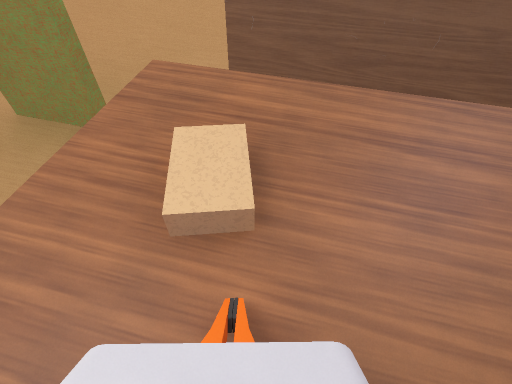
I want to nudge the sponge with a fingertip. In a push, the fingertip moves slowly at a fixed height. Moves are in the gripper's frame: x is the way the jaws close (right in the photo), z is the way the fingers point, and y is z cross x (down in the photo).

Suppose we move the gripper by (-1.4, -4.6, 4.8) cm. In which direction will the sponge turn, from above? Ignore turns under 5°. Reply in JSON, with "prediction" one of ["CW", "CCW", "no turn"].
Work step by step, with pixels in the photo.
The push goes from (234, 304) to (218, 213).
In the photo, it goes mostly up.
The center of mass is at (211, 174). Projected to the push's height, it's at (212, 181).
The push's line passes through the center of mass.
Pushing up, through the center of mass, slides it with almost no turn.
Answer: {"prediction": "no turn"}

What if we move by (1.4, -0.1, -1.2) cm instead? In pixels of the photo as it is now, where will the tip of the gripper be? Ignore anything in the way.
(259, 312)

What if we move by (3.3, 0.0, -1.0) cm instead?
(293, 312)
